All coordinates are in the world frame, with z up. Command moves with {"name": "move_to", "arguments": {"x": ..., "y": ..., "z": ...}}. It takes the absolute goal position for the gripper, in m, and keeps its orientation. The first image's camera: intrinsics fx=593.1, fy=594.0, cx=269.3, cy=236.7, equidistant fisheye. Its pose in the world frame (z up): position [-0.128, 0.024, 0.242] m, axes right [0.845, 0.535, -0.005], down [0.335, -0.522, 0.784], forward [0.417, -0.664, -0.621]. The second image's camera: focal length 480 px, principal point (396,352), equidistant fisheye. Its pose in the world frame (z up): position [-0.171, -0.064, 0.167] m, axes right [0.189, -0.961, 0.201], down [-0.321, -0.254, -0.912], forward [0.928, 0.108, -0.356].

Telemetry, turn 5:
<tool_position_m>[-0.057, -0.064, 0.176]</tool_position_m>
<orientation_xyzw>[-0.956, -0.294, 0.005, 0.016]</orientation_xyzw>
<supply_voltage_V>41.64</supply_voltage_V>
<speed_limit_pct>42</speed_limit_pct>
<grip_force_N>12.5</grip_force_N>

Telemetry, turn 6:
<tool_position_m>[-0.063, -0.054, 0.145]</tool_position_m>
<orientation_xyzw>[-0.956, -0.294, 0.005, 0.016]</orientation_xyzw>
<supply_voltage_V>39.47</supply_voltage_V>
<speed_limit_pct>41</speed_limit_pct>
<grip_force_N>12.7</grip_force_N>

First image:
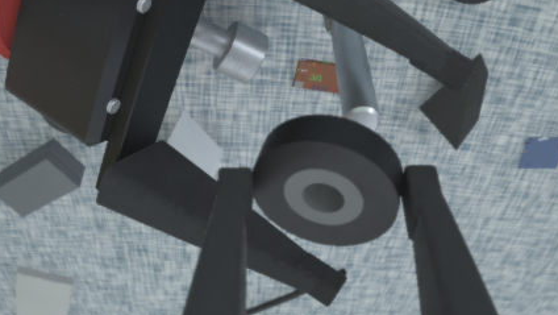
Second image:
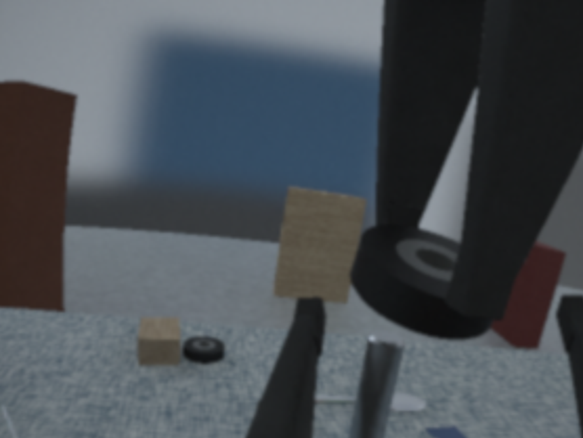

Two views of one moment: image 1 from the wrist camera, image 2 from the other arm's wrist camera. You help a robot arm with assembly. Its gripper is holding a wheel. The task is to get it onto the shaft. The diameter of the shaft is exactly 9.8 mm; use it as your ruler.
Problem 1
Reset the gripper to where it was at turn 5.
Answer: {"name": "move_to", "arguments": {"x": -0.057, "y": -0.064, "z": 0.176}}

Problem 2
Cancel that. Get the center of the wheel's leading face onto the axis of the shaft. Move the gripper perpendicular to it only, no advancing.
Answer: {"name": "move_to", "arguments": {"x": -0.057, "y": -0.047, "z": 0.145}}

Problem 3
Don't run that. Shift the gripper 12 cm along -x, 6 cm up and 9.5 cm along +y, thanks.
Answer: {"name": "move_to", "arguments": {"x": -0.183, "y": 0.041, "z": 0.205}}
